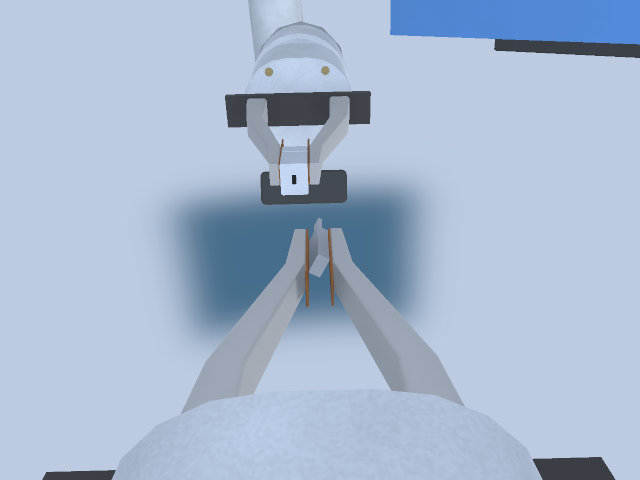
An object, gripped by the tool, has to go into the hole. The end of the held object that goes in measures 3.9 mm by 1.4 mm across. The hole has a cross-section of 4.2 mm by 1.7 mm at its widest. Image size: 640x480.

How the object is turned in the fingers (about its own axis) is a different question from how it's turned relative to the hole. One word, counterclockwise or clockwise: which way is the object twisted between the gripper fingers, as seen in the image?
clockwise
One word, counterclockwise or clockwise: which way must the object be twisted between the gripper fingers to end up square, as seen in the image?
counterclockwise
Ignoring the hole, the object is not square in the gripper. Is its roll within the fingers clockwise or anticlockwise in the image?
Clockwise
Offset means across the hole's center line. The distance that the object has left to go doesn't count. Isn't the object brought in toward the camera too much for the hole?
No
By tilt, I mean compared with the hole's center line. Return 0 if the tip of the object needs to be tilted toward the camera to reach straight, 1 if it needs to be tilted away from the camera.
0
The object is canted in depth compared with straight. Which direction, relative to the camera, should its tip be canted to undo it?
Toward the camera
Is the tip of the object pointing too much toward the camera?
No
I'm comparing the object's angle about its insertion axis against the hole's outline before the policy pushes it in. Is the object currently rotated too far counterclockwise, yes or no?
No.
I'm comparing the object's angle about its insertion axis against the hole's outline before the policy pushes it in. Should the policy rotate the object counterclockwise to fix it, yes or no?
Yes.
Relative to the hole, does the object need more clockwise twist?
No.
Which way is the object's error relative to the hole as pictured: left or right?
Right
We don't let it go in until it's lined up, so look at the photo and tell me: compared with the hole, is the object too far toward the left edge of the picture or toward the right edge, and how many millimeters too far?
Toward the right edge, 9.9 mm
